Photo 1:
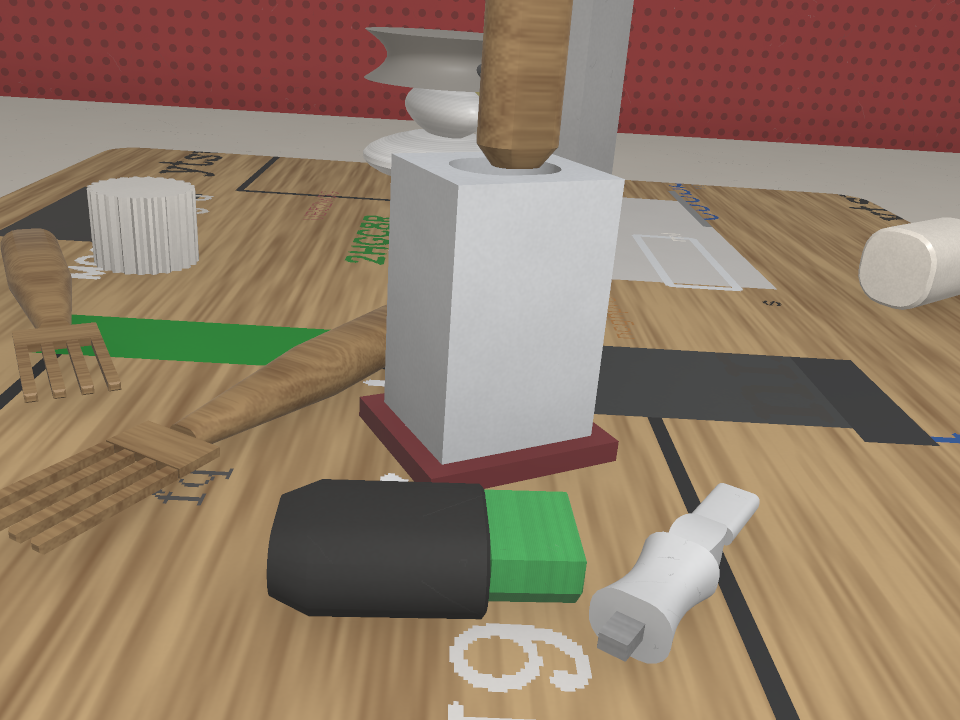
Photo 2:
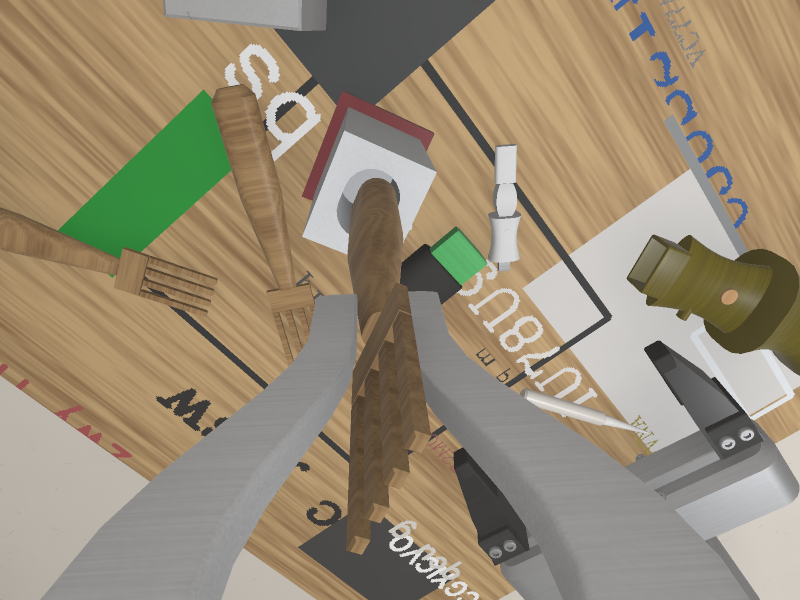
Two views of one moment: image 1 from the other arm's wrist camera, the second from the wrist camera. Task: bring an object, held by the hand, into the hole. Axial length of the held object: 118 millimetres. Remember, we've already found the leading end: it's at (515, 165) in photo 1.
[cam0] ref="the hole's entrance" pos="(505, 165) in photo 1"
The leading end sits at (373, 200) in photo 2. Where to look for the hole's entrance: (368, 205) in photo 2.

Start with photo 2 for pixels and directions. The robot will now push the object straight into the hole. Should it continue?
Yes. It's lined up and straight, so guide it straight in.

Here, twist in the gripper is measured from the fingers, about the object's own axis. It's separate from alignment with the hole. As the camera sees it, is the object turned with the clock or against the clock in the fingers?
with

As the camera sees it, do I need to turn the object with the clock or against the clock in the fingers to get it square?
against

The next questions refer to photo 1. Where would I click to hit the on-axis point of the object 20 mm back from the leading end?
(524, 54)

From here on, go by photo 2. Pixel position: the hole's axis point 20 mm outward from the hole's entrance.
(369, 226)

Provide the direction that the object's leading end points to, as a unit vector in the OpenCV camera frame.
[-0.06, -0.43, 0.90]

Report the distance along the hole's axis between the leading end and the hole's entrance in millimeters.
0.2 mm

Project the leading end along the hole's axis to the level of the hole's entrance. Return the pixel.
(373, 200)

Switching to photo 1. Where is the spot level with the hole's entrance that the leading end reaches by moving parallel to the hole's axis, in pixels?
(515, 166)
